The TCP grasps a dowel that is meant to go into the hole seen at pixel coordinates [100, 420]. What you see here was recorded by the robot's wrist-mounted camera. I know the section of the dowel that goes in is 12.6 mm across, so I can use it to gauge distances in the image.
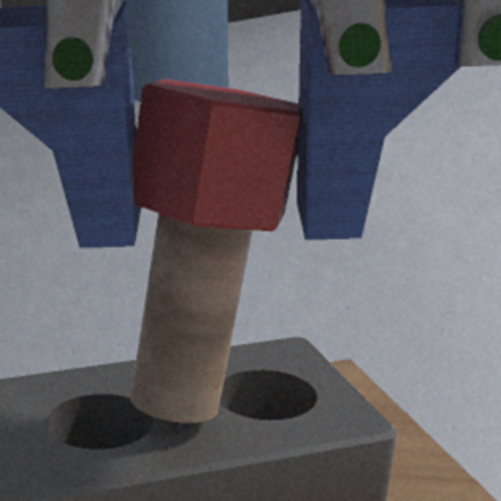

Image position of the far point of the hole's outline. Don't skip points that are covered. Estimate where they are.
(101, 393)

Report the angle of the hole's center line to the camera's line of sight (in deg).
59

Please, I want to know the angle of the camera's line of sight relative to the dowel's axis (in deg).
67

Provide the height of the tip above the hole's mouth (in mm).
3.2

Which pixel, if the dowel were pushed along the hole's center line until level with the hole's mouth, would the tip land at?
(174, 422)

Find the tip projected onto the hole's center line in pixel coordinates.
(99, 400)

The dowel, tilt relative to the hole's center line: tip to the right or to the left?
left

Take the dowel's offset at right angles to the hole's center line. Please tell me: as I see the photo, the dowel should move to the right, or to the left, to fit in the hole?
To the left

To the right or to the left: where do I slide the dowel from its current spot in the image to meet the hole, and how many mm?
To the left, 10.6 mm

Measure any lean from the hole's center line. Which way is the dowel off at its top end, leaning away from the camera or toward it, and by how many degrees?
Away from the camera, 7°

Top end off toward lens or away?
away

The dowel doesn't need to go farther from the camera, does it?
Yes, it does.
